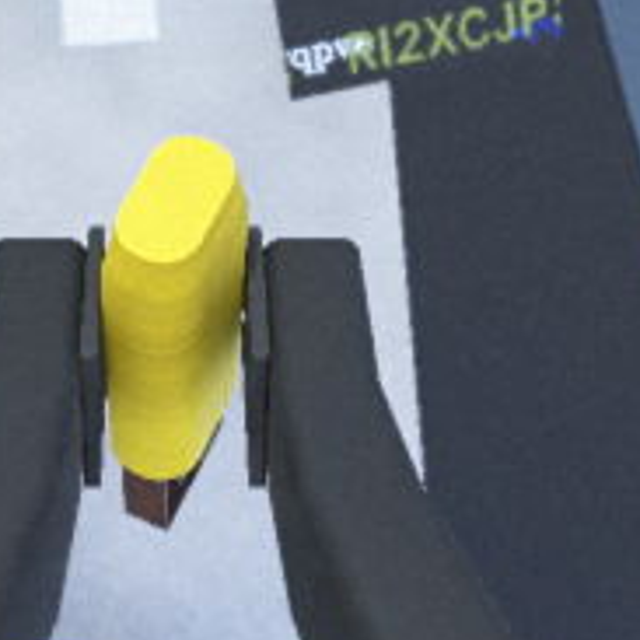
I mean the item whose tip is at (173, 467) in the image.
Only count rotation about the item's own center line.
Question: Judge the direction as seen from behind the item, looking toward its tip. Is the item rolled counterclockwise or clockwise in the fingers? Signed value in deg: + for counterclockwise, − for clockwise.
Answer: -25.6
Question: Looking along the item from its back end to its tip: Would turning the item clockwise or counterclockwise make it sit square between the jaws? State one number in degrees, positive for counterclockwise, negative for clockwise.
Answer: 25.6
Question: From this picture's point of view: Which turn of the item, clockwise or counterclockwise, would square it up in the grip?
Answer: counterclockwise
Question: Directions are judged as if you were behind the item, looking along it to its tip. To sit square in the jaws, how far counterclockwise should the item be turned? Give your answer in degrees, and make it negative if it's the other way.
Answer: 25.6
